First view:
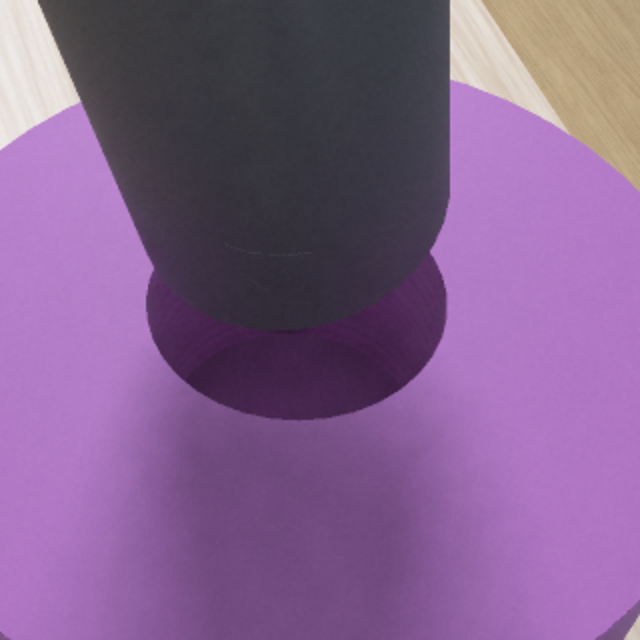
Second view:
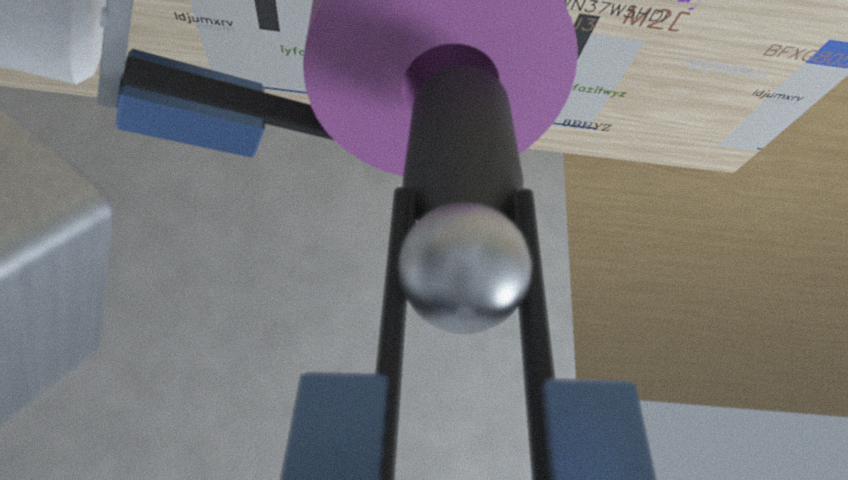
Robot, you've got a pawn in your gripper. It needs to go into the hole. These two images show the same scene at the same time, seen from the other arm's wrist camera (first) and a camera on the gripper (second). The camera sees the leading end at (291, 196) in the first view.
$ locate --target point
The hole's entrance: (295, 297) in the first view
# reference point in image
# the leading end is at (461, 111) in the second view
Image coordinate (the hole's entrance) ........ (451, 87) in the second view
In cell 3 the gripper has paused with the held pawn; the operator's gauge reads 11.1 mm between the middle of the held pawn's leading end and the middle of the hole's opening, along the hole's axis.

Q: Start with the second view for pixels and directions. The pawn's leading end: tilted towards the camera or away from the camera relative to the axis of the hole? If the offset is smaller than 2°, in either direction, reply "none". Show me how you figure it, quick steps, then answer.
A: Leading end at (461, 111)
50 mm back along its center line: (463, 212)
If it were straight, that would be at (478, 247)
The difference has a component of 32.3 px towards the camera
At about 2.92 px/mm, that's 32.3 / 2.92 = 11.1 mm
Its back end leans asin(11.1 / 50) = 13° that way, so its leading end points away from the camera
So: Away

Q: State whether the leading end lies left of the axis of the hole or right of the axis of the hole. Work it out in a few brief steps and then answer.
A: Leading end at (461, 111), hole at (451, 87)
Gap along the axis ≈ 11.1 mm
Pushed straight in, it lands at (458, 88)
Its miss has a component of 6.9 px right
Scale that way ≈ 3.38 px/mm
Offset = 6.9 / 3.38 = 2.0 mm
So: Right

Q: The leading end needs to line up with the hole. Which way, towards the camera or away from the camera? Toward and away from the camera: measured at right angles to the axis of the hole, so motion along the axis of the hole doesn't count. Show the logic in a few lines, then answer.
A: The second view: leading end at (461, 111), hole at (451, 87)
The first view: leading end at (291, 196), hole at (295, 297)
Let g be the gap along the axis, d the offset away from the second view's camera, and s the offset to the right in the second view
s ≈ 2.0 mm
In the second view it looks 7.0 mm out along the axis: 0.58 g + 0.81 d - 0.01 s = 7.0
In the first view it looks -0.7 mm across the axis (right is positive): 0.79 d - 0.62 s = -0.7
Solving: g = 11.1 mm, d = 0.7 mm
So: Towards

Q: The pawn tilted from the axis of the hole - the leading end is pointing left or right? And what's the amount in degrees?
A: Right, 3°
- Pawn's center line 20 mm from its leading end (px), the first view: (257, 33)
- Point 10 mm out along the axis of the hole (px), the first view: (298, 222)
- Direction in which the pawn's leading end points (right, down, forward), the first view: [0.19, 0.38, 0.91]
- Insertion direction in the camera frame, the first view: [0.04, 0.53, 0.85]
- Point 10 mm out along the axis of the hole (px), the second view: (453, 108)
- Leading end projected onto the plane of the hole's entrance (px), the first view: (288, 281)

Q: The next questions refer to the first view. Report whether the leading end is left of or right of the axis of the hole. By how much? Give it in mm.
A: Left, 0.7 mm

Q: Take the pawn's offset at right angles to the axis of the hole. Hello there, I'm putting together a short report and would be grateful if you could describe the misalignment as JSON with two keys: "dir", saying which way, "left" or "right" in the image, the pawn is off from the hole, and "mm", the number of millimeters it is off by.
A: {"dir": "left", "mm": 0.7}

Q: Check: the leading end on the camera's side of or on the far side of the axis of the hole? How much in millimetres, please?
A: Far side, 2.0 mm

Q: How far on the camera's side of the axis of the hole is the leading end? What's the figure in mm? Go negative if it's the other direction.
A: -2.0
